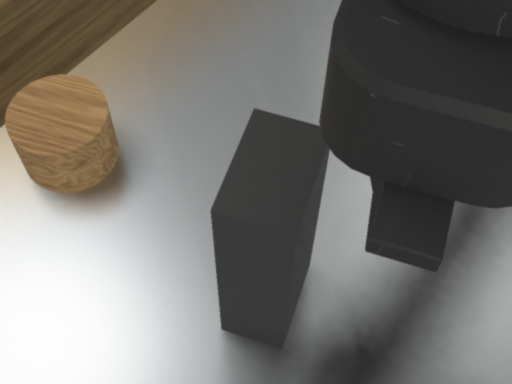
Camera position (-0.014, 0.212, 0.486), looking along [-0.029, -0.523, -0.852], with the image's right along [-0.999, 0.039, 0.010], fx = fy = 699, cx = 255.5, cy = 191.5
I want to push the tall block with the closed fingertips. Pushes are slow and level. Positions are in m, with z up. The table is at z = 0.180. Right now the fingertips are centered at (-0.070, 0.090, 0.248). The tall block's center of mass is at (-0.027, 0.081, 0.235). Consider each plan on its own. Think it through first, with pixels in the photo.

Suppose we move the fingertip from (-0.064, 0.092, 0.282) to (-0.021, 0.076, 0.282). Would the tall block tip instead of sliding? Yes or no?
Center of mass: (269, 242)
Path: (384, 203) to (254, 166)
The push is 0.102 m up, and the edge of the base is 0.015 m past the center of mass.
Tipping takes table friction over about 0.1, and most tables have more.
Answer: Yes

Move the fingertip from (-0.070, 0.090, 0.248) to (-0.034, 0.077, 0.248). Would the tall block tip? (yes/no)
Center of mass: (269, 242)
Path: (383, 243) to (287, 215)
The push is 0.068 m up, and the edge of the base is 0.015 m past the center of mass.
Tipping takes table friction over about 0.2, and most tables have more.
Answer: yes
